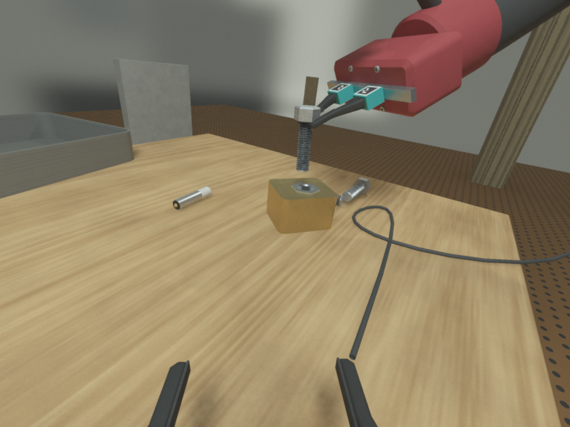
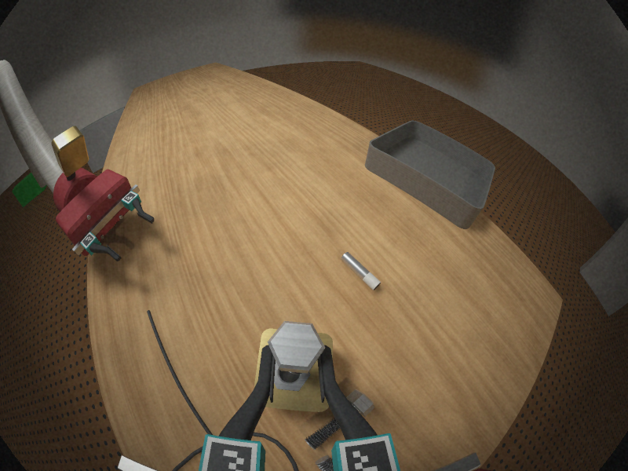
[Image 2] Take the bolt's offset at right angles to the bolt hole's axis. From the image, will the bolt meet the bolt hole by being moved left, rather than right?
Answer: Yes
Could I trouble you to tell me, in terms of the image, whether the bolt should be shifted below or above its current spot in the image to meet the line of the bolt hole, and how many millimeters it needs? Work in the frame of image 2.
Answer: Below, 3.6 mm
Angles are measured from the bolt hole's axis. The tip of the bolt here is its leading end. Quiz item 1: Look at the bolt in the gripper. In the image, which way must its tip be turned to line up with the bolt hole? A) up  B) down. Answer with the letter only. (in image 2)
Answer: A
